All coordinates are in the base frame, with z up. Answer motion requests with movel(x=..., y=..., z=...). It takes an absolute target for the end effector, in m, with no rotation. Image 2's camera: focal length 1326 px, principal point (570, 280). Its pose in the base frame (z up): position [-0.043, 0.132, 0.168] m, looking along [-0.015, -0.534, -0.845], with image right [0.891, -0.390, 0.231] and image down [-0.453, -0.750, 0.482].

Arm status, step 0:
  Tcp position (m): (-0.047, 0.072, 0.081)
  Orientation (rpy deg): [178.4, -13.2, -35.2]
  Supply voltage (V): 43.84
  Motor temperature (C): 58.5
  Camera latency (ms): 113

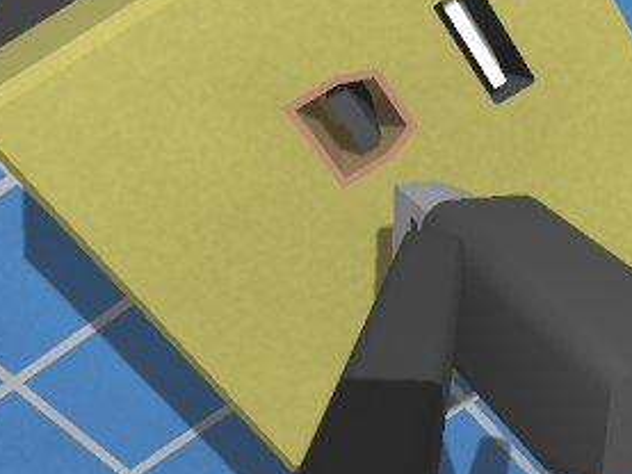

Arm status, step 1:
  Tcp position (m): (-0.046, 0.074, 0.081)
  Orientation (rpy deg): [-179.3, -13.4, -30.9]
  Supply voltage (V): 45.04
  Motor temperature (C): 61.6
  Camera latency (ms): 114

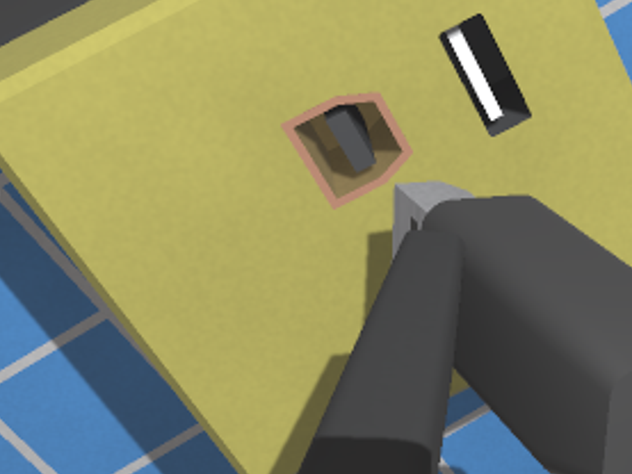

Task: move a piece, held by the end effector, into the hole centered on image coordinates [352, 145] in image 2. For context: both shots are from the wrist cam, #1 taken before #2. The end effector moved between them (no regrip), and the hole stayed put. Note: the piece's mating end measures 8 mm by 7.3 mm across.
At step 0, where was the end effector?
(-0.047, 0.072, 0.081)

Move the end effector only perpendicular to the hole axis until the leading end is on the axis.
movel(x=-0.050, y=0.080, z=0.081)
